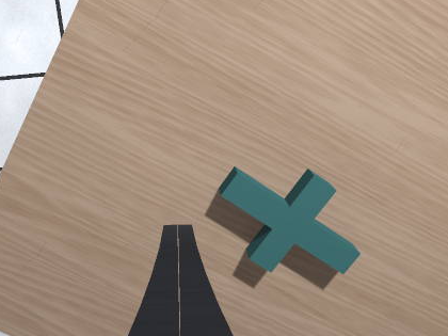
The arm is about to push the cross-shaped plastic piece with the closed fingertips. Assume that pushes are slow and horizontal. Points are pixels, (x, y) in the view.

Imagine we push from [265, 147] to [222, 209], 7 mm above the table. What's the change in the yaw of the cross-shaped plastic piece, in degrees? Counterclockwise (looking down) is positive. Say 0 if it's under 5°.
30
